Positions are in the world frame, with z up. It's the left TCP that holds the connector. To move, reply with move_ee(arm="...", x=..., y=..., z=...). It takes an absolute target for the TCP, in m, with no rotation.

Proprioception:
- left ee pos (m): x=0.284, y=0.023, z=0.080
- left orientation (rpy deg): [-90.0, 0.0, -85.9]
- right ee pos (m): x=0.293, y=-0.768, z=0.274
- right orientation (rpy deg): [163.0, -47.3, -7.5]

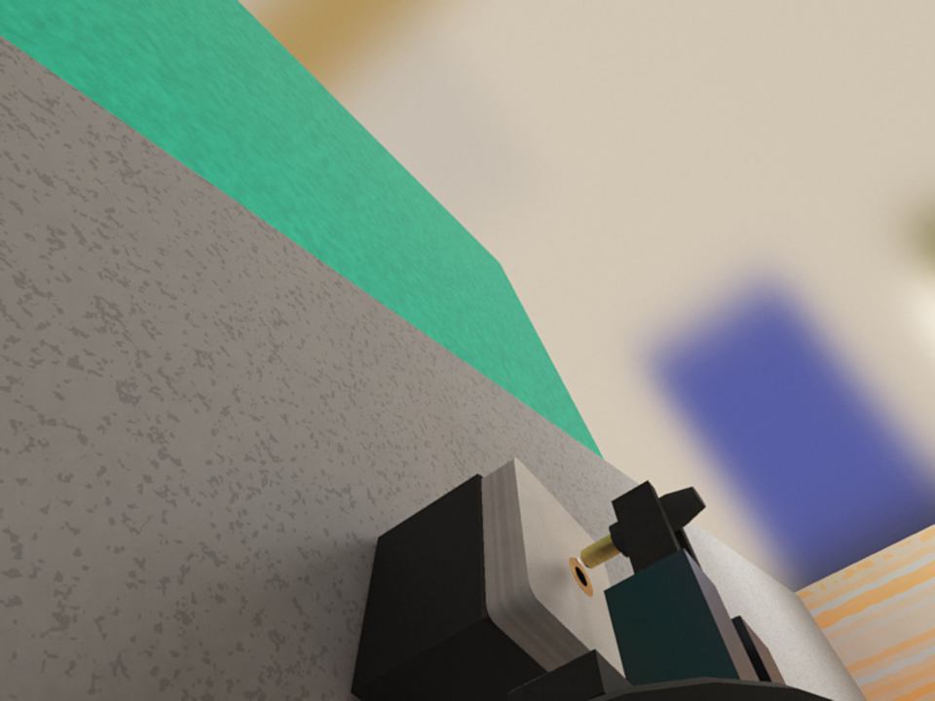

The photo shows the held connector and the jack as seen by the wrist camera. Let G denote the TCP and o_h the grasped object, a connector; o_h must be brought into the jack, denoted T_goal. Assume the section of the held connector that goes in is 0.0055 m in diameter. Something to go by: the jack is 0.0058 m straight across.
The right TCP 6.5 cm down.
move_ee(arm="right", x=0.293, y=-0.768, z=0.209)
